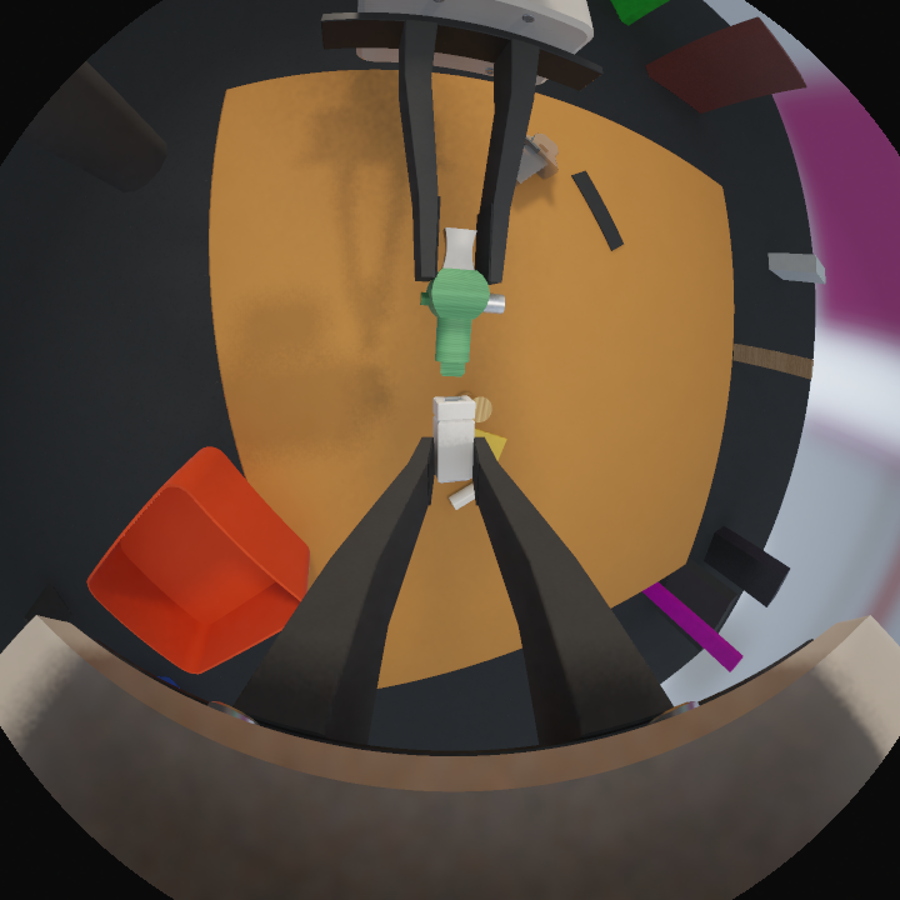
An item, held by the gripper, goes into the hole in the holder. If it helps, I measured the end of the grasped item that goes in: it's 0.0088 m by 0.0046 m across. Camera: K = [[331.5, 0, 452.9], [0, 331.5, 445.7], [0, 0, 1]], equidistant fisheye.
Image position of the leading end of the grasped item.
(451, 375)
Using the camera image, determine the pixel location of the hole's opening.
(454, 399)
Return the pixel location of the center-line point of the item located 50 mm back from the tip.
(459, 237)
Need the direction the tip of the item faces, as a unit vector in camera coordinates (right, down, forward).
[-0.06, 0.92, 0.38]
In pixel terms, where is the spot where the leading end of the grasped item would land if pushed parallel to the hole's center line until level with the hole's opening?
(450, 399)
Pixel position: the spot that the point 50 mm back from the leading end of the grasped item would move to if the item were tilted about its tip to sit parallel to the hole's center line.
(453, 237)
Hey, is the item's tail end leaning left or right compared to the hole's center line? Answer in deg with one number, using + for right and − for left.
+2
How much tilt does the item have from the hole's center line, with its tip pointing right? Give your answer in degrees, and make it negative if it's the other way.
-2
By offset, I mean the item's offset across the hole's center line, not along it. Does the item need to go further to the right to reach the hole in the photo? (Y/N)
Y
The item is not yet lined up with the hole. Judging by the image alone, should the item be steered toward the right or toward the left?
Toward the right
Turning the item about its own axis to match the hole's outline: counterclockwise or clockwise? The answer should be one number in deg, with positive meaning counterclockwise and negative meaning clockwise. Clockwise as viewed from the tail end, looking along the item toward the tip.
+3
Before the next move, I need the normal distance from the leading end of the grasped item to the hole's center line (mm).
1.6 mm
